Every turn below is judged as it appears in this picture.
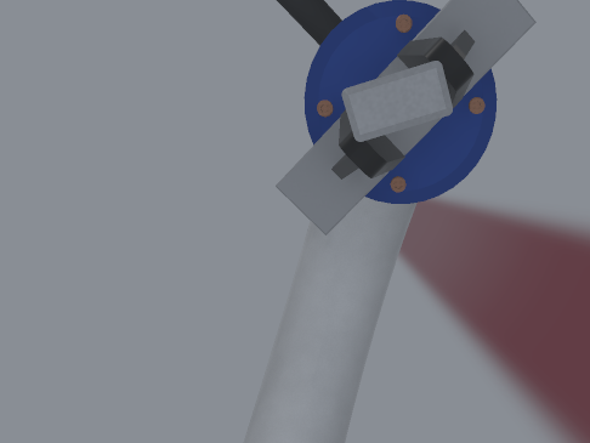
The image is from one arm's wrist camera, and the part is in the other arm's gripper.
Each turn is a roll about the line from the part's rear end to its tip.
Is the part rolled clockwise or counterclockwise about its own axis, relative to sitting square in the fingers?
Clockwise

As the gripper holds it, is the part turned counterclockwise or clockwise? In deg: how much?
28° clockwise
